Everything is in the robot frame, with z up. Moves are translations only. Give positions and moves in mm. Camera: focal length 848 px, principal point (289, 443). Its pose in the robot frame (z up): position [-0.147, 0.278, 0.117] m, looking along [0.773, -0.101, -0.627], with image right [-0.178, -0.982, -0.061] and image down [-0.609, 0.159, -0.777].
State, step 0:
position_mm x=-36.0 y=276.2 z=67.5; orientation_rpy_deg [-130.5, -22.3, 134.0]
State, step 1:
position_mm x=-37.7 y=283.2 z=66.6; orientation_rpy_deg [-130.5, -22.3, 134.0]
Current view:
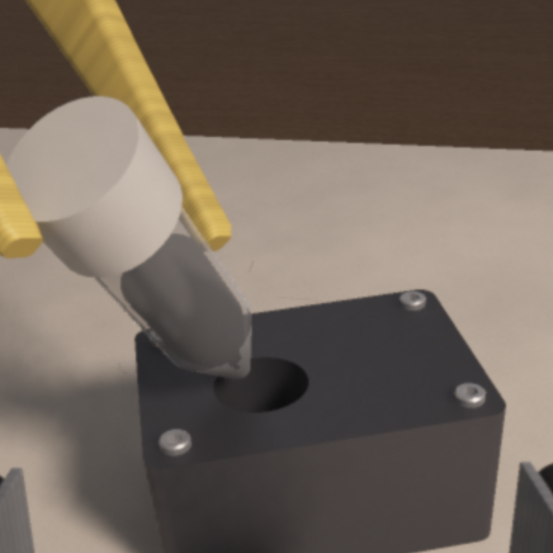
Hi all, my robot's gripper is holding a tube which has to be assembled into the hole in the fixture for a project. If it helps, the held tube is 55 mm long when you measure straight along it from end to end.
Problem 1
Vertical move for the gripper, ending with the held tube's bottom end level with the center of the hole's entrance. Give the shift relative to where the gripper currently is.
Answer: x=0.0 y=0.0 z=-3.1

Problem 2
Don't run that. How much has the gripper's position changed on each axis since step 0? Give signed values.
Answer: x=-1.7 y=7.0 z=-0.9

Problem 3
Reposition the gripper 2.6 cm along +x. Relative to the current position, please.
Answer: x=26.0 y=0.0 z=0.0
